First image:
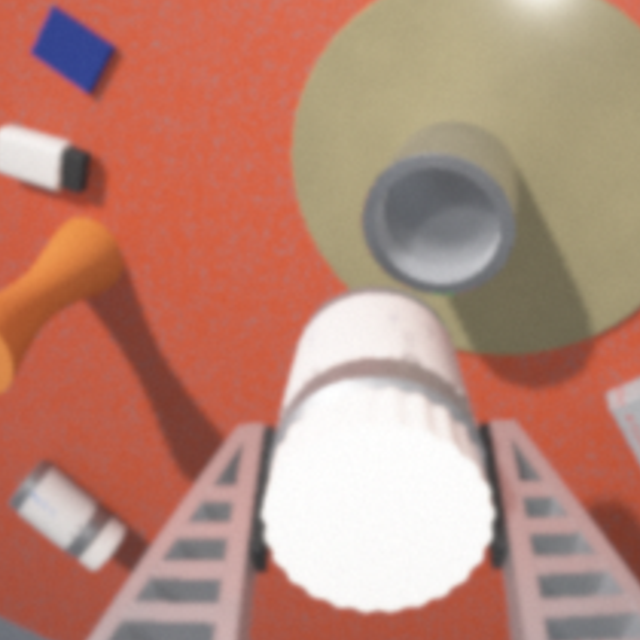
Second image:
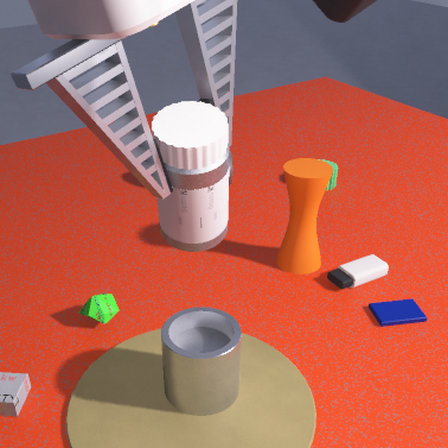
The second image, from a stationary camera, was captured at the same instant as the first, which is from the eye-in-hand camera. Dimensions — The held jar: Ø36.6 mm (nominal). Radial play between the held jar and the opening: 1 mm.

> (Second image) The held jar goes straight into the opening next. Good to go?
No. Swing the held jar's back end 16° away from the camera, pivoting on its leading end. Shift the held jar 3 mm right and 10 mm towards the camera. Then push it straight in.
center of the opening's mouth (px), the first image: [436, 227]
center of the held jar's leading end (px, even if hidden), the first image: [376, 357]
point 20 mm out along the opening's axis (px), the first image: [427, 252]
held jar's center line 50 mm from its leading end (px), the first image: [377, 464]
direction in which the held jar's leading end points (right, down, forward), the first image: [-0.02, -0.50, 0.86]
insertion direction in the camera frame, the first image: [0.20, -0.64, 0.74]
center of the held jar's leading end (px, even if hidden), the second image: [194, 229]
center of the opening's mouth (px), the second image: [201, 330]
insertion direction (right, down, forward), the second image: [0.00, 0.82, 0.58]
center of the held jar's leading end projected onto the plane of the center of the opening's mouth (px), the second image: [195, 320]
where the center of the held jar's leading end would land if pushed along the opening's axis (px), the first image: [419, 253]
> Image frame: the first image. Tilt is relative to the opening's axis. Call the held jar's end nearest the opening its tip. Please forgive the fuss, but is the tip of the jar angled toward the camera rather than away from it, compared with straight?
No
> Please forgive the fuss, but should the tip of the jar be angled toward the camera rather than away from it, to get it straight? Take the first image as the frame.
Yes
